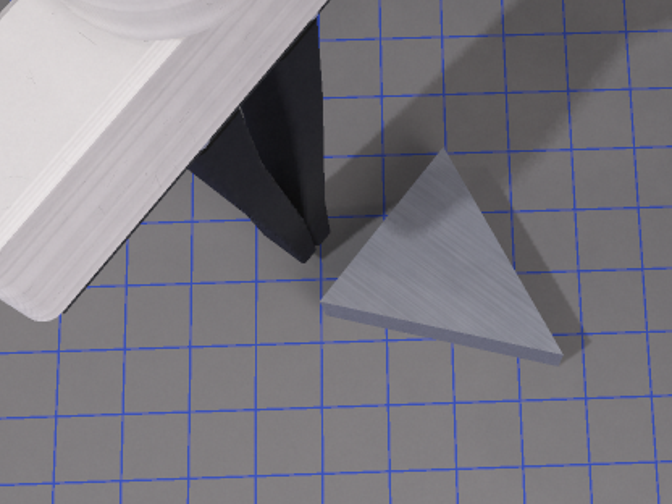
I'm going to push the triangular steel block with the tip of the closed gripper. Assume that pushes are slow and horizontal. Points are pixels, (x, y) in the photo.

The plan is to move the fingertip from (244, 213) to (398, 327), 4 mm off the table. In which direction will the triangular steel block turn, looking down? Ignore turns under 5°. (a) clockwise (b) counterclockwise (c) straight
b
